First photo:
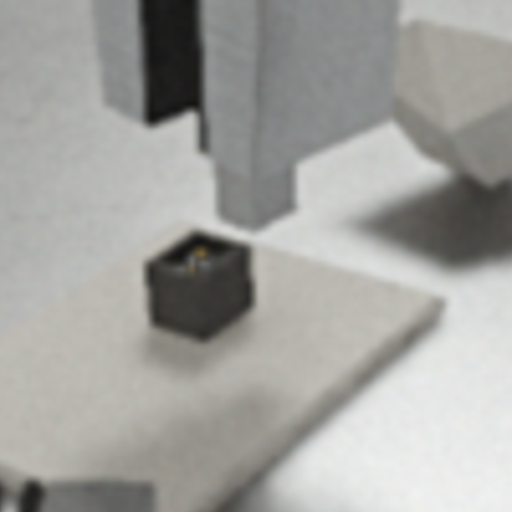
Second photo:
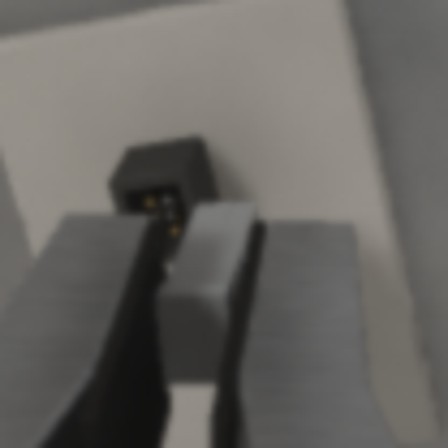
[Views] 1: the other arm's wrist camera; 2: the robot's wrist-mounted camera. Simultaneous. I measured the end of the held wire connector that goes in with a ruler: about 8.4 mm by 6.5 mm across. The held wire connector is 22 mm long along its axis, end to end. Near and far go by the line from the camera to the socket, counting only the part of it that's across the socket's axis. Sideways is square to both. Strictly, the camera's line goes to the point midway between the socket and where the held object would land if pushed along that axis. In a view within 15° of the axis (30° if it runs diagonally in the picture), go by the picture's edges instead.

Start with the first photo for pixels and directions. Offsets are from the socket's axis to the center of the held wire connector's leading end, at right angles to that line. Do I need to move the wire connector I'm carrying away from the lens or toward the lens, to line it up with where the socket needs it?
I need to move it away from the lens.
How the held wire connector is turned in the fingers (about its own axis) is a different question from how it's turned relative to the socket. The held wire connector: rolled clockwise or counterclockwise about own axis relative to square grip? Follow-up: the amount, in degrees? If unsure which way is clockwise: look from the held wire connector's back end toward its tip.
counterclockwise, 5°
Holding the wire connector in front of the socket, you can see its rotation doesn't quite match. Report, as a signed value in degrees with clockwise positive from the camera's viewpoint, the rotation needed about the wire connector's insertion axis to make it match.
-8 degrees
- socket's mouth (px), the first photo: (197, 252)
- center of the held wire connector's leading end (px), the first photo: (257, 217)
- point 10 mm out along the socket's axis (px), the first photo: (192, 185)
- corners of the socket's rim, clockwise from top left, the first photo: (157, 260), (196, 233), (238, 244), (198, 272)
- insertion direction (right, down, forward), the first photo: [0.08, 0.87, 0.49]
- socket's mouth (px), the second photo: (159, 220)
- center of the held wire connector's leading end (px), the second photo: (231, 236)
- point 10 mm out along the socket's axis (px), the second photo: (140, 261)
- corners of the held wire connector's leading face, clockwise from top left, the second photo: (198, 202), (256, 201), (264, 269), (206, 270)
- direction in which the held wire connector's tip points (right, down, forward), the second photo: [0.11, -0.35, 0.93]
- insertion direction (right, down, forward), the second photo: [0.11, -0.35, 0.93]
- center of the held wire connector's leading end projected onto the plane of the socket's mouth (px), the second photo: (242, 205)
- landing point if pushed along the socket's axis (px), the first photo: (260, 270)
